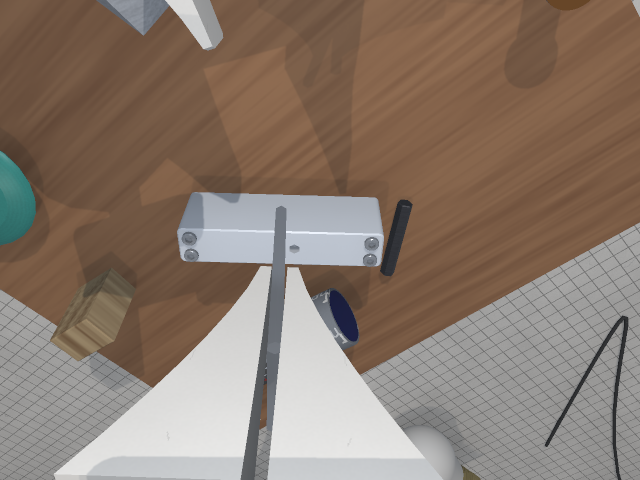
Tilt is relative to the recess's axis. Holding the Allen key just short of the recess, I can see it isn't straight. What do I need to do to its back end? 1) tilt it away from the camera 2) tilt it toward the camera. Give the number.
1

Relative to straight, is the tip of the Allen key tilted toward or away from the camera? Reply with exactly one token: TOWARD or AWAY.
AWAY

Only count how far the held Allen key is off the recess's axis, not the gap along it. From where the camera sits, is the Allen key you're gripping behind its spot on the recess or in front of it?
In front

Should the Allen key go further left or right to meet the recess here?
right

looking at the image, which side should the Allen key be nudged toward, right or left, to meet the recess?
right

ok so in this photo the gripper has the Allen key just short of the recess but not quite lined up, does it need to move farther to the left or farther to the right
farther to the right

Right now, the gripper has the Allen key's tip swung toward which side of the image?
Left

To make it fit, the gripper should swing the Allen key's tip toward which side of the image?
Right
